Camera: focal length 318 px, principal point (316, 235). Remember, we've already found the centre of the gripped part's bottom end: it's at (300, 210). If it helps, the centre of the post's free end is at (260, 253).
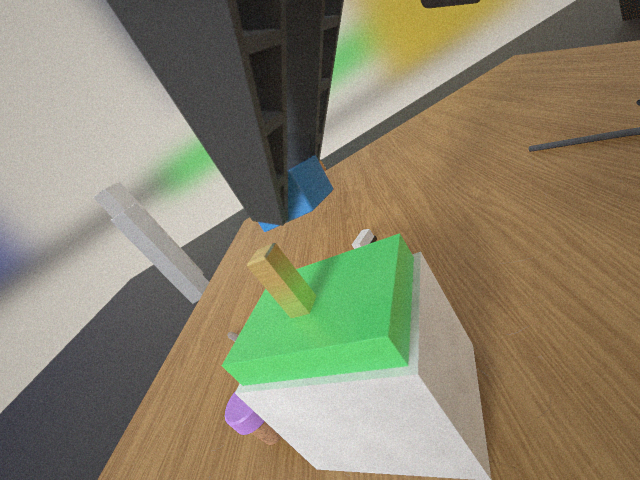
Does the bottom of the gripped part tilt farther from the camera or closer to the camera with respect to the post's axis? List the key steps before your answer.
If it were straight, the gripped part would be seen about 74° from end-on
It's seen about 82° from end-on
Its tail end leans 82 - 74 = 8° farther from the camera, so its bottom points closer to the camera
=> Closer

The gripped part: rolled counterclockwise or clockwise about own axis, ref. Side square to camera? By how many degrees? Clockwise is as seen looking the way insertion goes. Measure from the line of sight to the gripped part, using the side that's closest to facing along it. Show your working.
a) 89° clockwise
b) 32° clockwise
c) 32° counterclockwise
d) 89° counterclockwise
Across its bottom, its midline runs from (277, 220) to (324, 199)
Square to the camera, that would run from (273, 225) to (326, 195)
So it's rolled about 32° clockwise
=> b

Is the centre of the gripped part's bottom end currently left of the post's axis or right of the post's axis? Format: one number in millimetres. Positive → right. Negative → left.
21.1

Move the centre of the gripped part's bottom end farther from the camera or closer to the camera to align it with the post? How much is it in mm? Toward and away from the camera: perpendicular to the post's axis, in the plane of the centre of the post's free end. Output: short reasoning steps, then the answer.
Bottom at (300, 210), post at (260, 253)
Gap along the axis ≈ 1.9 mm
Pushed straight on, it lands at (302, 214)
Its miss has a component of 5.7 px farther from the camera
Scale that way ≈ 0.81 px/mm
Offset = 5.7 / 0.81 = 7.0 mm
=> Closer, 7.0 mm

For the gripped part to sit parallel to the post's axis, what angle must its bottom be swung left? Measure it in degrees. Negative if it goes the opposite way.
-6

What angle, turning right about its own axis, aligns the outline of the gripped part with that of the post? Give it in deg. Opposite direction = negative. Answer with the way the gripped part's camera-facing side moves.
1

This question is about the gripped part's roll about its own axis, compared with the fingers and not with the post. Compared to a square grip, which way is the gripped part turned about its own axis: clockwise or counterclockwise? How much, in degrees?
Counterclockwise, 3°
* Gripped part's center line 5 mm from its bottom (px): (293, 199)
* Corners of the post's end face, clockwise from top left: (257, 249), (272, 243), (263, 256), (247, 262)
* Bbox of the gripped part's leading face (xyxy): [263, 188, 334, 233]
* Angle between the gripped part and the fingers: 33°
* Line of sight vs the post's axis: 72°
